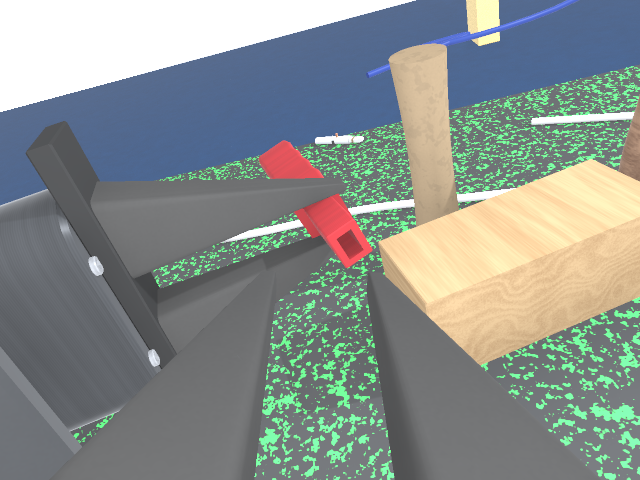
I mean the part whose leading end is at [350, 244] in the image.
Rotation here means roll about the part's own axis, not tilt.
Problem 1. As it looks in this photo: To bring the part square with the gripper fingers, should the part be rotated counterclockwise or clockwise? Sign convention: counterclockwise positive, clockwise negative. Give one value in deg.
-14
